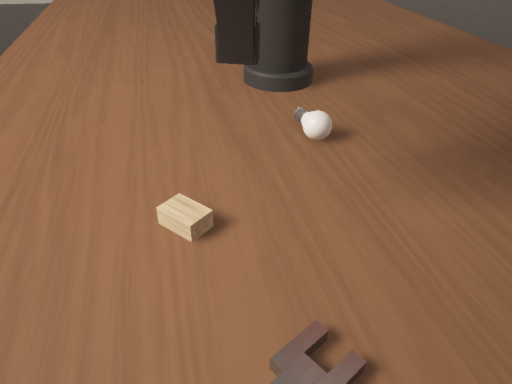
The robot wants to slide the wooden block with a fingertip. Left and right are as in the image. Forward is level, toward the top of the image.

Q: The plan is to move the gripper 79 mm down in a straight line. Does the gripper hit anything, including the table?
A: No
